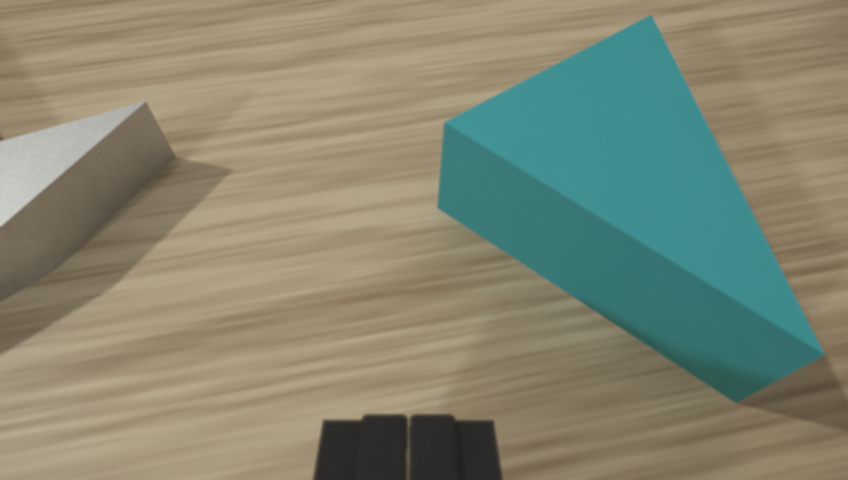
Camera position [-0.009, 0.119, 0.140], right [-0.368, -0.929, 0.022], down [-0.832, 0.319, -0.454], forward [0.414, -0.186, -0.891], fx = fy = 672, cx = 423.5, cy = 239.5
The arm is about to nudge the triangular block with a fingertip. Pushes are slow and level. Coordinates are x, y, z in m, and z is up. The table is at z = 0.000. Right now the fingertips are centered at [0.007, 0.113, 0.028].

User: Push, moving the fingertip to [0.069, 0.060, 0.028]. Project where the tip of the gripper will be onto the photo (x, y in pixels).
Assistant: [536, 87]

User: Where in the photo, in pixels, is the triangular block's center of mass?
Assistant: [607, 193]

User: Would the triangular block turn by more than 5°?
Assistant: Yes
